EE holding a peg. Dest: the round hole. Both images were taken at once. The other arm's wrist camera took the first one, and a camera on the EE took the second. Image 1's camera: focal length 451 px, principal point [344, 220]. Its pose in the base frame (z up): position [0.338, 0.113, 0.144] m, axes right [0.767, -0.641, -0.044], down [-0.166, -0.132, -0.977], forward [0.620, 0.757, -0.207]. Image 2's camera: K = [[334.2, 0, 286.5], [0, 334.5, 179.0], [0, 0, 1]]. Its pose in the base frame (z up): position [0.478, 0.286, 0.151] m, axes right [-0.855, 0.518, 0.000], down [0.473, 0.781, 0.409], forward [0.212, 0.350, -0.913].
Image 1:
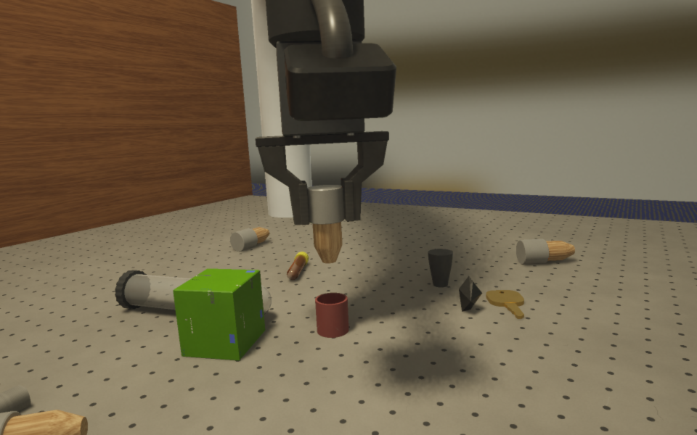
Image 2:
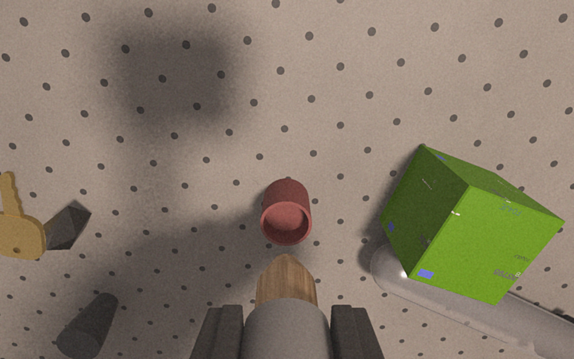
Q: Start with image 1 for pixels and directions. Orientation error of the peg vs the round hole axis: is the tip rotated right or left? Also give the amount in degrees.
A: 1 deg right
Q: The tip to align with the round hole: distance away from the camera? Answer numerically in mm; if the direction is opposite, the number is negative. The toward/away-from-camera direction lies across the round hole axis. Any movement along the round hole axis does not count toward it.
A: -0.1
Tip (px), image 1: [329, 261]
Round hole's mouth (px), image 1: [331, 298]
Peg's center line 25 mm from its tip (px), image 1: [327, 226]
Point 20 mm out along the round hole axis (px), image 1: [329, 271]
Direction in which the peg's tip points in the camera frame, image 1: [0.05, 0.98, 0.21]
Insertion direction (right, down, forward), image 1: [0.04, 0.98, 0.21]
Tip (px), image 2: [285, 264]
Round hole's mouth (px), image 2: [286, 224]
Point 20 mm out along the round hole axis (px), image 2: [285, 251]
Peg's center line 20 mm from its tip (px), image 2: [286, 305]
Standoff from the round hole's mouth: 27.4 mm
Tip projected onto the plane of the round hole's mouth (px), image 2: [286, 224]
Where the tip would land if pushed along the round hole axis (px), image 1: [331, 298]
